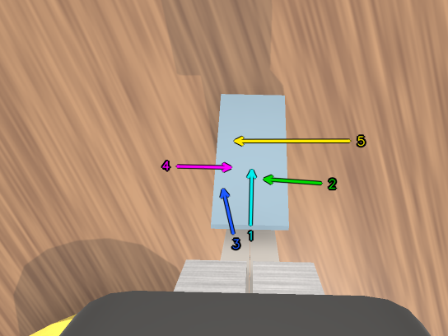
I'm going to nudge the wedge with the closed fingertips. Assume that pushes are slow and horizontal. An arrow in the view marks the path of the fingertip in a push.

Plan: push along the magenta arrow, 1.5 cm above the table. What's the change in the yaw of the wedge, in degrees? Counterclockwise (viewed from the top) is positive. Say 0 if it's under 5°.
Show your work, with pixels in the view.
The push goes from (177, 166) to (230, 167).
In the view, it goes mostly right.
The center of mass is at (251, 166).
The push's line passes through the center of mass.
Pushing right, through the center of mass, slides it with almost no turn.
Answer: 0
